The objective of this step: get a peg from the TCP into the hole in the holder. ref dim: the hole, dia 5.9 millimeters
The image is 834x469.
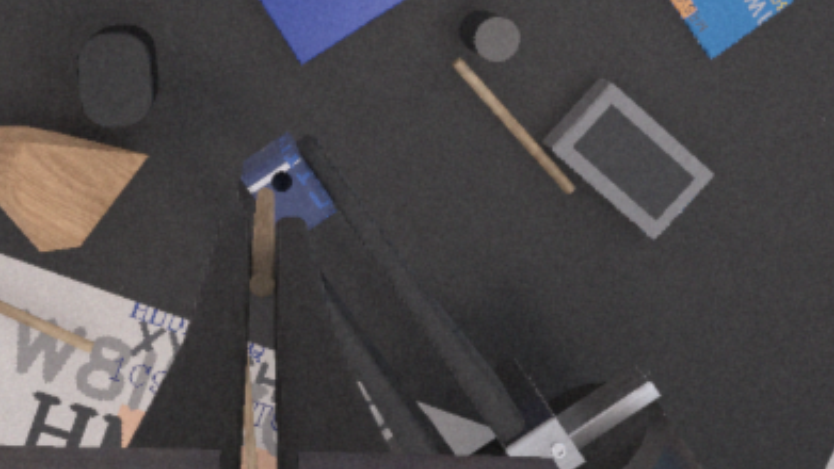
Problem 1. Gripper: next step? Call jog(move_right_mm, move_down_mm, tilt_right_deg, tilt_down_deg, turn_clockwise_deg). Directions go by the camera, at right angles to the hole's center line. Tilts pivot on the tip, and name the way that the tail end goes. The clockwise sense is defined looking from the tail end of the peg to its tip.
jog(4.3, 2.9, 0, 0, 0)
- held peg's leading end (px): (265, 196)
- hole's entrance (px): (281, 181)
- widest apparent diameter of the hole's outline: 22 px
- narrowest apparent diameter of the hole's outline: 21 px
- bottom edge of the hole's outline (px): (281, 192)
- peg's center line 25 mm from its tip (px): (264, 223)
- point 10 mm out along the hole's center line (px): (282, 189)
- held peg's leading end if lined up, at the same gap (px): (283, 208)
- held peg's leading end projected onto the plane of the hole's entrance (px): (265, 171)
